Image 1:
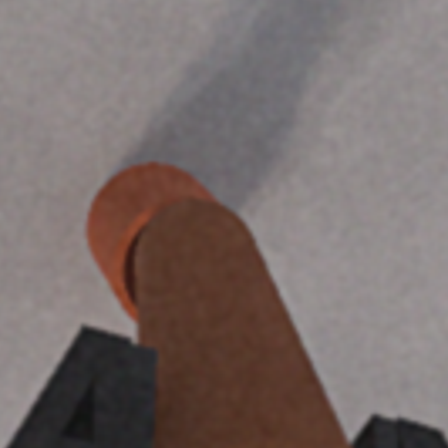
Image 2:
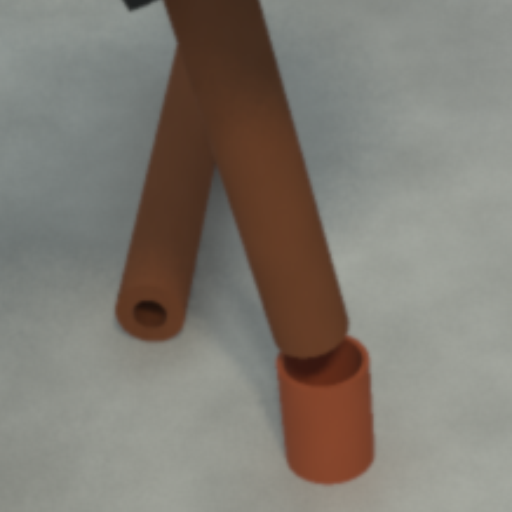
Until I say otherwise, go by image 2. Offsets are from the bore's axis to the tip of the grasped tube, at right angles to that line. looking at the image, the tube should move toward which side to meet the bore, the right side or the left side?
the right side

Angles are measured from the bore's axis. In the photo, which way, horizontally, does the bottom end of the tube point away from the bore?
Right

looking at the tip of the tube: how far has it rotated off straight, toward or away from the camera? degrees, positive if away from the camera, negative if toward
+4°

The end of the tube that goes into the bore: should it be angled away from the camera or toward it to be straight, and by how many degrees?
Toward the camera, 4°

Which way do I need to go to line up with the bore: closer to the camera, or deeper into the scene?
Closer to the camera.

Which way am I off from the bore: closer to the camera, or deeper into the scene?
Deeper into the scene.
